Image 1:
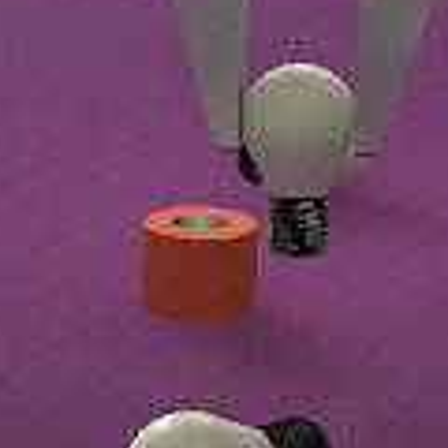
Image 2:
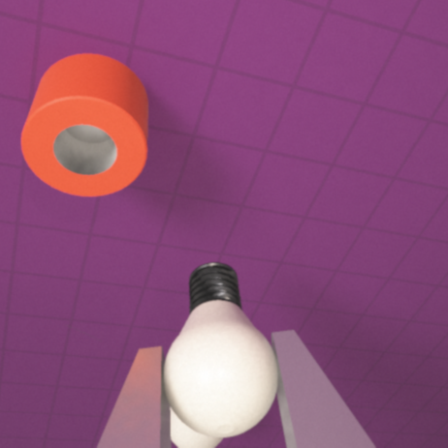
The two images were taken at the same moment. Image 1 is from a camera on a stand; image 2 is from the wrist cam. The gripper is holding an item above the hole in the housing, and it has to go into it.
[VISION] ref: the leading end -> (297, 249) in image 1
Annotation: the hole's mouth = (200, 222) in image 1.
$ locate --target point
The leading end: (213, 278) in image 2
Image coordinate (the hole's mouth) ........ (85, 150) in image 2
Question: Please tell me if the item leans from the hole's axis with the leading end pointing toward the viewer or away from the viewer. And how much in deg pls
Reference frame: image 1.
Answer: Toward, 1°
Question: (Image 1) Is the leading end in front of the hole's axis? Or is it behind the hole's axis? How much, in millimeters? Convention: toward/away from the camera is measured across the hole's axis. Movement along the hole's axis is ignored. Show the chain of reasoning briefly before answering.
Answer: Image 1: leading end at (297, 249), hole at (200, 222)
Image 2: leading end at (213, 278), hole at (85, 150)
Let g be the gap along the axis, d the offset away from image 1's camera, and s the offset to the right in image 1
s ≈ 20.1 mm
In image 1 it looks -4.9 mm out along the axis: 0.96 g + 0.28 d - 0.01 s = -4.9
In image 2 it looks 24.4 mm out along the axis: 0.58 g - 0.74 d - 0.34 s = 24.4
Solving: g = 6.0 mm, d = -37.5 mm
So: In front, 37.5 mm
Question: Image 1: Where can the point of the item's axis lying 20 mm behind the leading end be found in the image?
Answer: (298, 151)
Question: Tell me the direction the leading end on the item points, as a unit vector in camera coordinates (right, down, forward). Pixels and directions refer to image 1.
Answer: [0.03, 0.97, 0.24]
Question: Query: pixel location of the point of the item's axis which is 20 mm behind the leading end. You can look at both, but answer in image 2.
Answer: (218, 349)
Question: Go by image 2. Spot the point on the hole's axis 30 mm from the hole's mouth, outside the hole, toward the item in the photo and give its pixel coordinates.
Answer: (65, 258)
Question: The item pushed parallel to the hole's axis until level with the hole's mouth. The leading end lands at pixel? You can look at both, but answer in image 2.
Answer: (211, 259)
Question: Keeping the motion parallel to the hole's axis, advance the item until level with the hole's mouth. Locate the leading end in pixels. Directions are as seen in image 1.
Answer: (296, 278)
